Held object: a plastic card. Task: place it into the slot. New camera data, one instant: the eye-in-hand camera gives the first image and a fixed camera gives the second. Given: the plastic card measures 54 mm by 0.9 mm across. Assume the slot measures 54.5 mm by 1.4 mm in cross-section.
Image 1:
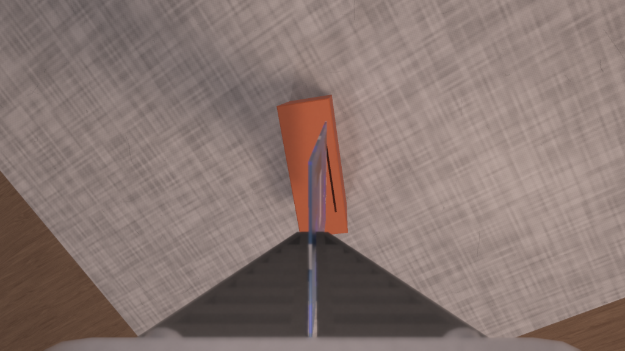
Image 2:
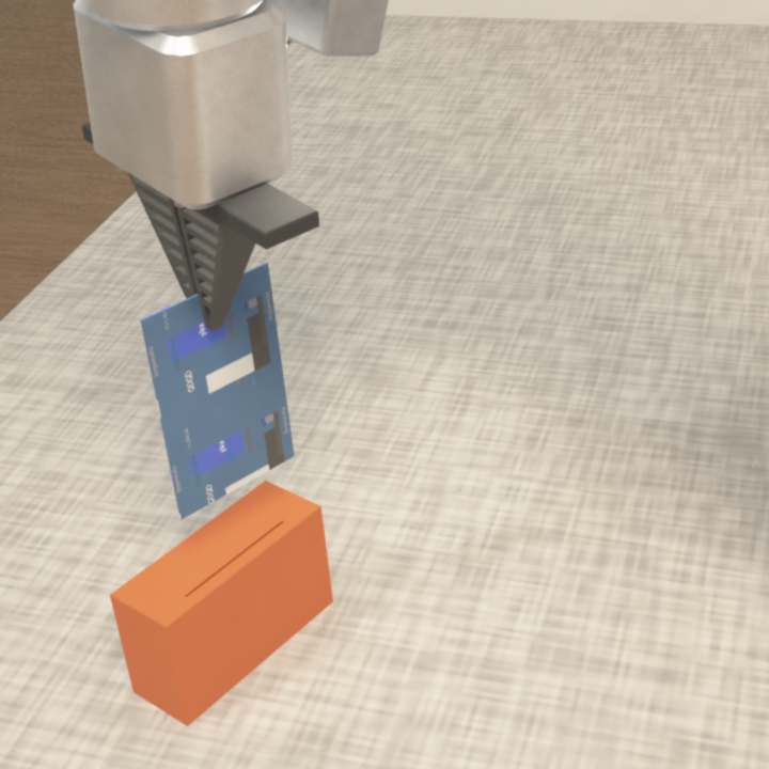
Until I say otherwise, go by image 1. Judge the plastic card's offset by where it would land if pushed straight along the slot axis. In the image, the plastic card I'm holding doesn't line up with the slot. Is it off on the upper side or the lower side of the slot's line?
upper
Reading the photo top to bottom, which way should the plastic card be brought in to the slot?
Toward the bottom
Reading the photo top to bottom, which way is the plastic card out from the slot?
Toward the top
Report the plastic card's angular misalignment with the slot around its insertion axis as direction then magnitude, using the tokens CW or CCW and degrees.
CW 8.9
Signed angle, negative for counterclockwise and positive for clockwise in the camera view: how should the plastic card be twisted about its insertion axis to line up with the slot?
-8.9°
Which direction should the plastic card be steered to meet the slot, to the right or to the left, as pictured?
It should be steered to the right.
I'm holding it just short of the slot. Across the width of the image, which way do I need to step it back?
To the right.
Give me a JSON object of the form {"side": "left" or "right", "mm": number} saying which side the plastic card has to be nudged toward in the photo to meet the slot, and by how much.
{"side": "right", "mm": 1}
